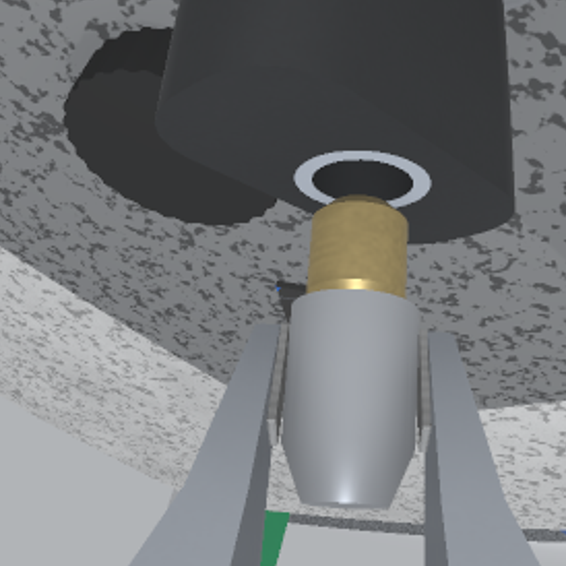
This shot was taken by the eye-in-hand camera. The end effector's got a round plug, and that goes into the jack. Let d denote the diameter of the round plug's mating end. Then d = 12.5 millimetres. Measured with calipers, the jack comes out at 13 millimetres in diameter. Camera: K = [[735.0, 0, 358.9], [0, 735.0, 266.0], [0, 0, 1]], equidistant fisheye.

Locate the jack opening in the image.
(362, 182)

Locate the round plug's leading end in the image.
(360, 210)

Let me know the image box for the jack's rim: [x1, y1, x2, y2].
[312, 159, 413, 203]

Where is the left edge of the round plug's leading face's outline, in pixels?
(327, 209)

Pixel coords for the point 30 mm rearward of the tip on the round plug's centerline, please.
(348, 439)

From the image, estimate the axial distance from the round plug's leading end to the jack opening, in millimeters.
2.1 mm

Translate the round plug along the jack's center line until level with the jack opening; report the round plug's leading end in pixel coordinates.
(361, 196)

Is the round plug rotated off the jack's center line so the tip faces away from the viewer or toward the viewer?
away

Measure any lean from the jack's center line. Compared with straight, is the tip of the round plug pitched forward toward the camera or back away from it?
The tip is pitched back away from the camera.

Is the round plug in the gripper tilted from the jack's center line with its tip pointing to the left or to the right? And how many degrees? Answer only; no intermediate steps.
right, 0.2 deg

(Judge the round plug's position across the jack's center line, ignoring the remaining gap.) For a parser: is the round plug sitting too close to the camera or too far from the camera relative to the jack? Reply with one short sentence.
It is too far from the camera.

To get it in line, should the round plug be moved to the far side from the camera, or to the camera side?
To the camera side, 4.3 mm.

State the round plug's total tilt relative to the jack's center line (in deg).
3.7 deg
